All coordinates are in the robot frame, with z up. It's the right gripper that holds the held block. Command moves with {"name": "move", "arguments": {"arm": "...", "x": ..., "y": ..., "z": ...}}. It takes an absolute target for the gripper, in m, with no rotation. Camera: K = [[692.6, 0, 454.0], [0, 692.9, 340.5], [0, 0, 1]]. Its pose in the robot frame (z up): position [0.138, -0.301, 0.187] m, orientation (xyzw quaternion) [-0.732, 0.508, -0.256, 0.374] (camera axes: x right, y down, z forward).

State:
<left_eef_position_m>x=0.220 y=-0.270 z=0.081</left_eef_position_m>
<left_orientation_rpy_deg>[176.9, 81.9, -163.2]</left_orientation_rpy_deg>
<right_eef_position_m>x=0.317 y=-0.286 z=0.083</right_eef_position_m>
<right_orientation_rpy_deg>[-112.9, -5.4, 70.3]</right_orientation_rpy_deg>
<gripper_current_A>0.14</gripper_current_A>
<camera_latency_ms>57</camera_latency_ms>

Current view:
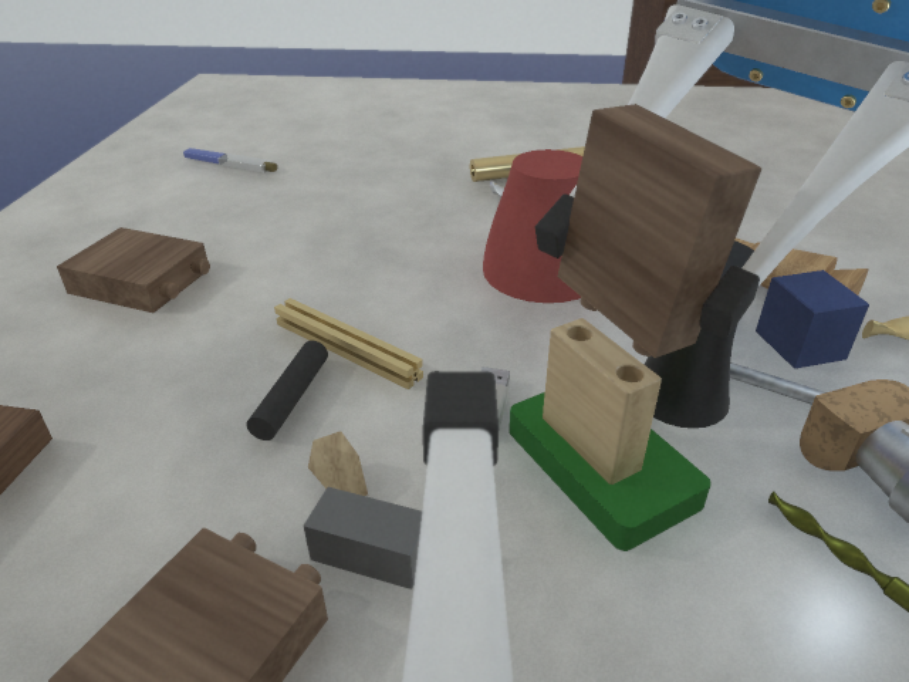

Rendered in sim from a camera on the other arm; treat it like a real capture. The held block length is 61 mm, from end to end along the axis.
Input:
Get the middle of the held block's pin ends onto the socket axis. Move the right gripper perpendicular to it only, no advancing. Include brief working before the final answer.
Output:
Now at x=0.317 y=-0.286 z=0.083
Move by x=0.001 y=0.003 z=0.000
x: 0.317 + 0.001 = 0.318
y: -0.286 + 0.003 = -0.283
z: 0.083 + 0.000 = 0.083
=> {"name": "move", "arguments": {"arm": "right", "x": 0.318, "y": -0.283, "z": 0.083}}
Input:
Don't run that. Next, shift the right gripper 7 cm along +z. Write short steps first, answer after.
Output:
Now at x=0.317 y=-0.286 z=0.083
Move by x=0.000 y=0.000 z=0.070
x: 0.317 + 0.000 = 0.317
y: -0.286 + 0.000 = -0.286
z: 0.083 + 0.070 = 0.153
=> {"name": "move", "arguments": {"arm": "right", "x": 0.317, "y": -0.286, "z": 0.153}}
